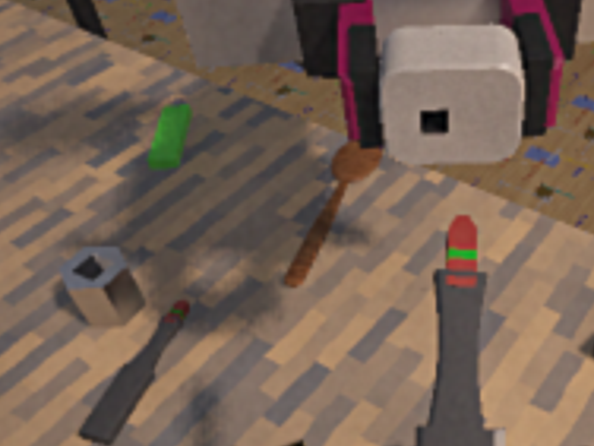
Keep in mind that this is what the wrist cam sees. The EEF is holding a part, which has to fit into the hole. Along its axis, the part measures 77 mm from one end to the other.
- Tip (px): (462, 217)
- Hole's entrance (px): (434, 122)
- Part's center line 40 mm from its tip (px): (455, 421)
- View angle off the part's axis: 65°
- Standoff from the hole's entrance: 26.4 mm
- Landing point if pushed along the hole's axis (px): (458, 135)
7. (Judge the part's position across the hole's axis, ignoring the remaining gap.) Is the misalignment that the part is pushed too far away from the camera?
Yes
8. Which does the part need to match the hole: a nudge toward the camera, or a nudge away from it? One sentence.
It needs a nudge toward the camera.
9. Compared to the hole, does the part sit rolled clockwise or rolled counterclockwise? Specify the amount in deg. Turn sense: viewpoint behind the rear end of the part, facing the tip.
Can't tell exactly from this view: probably between 37° clockwise and 3° clockwise. I'd look again from closer, or from another side.
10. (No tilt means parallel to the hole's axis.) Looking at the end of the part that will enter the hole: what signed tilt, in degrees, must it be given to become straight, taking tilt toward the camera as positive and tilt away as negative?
-23°
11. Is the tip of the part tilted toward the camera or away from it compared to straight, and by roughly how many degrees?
Toward the camera, 23°
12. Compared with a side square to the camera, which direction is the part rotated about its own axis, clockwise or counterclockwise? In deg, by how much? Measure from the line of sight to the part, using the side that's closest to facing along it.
Unclear from this view: somewhere between 34° clockwise and 0°. A closer look or another angle would help.
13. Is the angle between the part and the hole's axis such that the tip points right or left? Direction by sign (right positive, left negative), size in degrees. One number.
4
